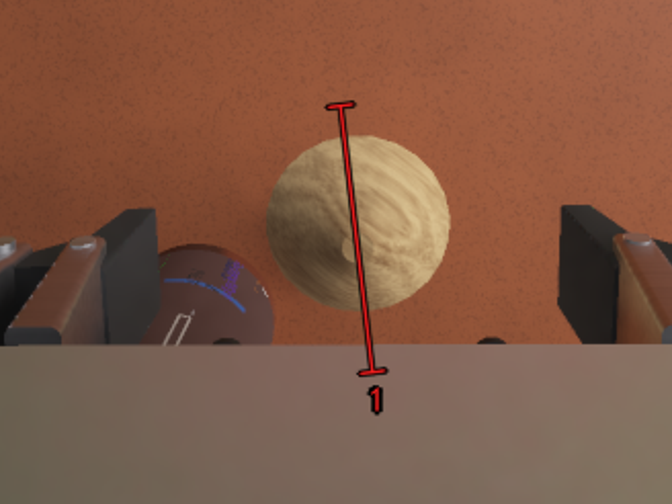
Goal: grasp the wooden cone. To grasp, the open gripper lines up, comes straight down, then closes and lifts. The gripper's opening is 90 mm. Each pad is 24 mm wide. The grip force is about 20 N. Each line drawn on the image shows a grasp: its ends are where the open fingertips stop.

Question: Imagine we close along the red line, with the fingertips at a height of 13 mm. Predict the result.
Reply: It slips out of the fingers as they lift.
